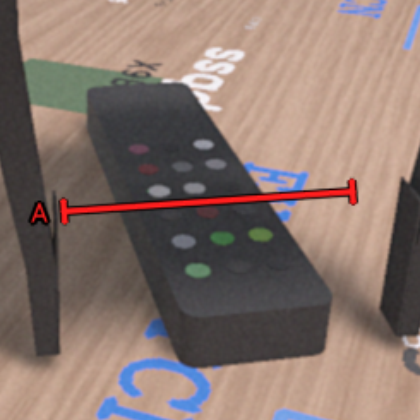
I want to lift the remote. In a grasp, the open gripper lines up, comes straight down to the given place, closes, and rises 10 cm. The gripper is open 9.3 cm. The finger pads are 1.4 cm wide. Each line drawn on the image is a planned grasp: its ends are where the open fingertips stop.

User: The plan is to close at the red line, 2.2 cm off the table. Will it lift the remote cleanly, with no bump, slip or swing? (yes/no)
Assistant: no
